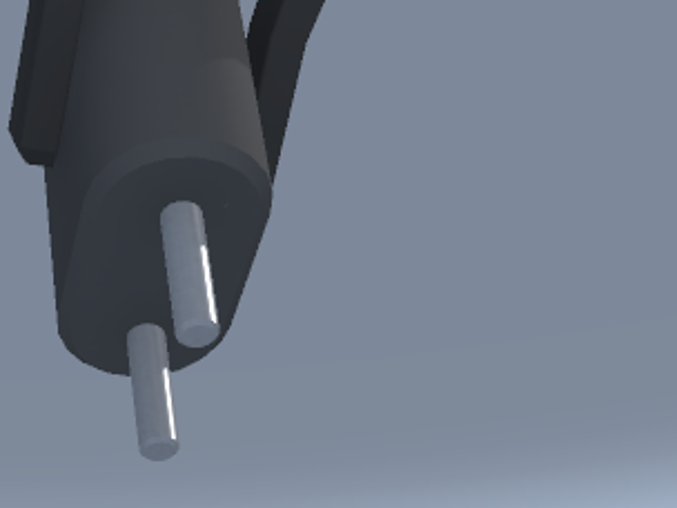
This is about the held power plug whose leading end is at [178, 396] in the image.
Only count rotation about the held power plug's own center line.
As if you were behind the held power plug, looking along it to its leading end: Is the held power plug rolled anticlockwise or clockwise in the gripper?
Clockwise
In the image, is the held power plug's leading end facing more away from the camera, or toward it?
Toward
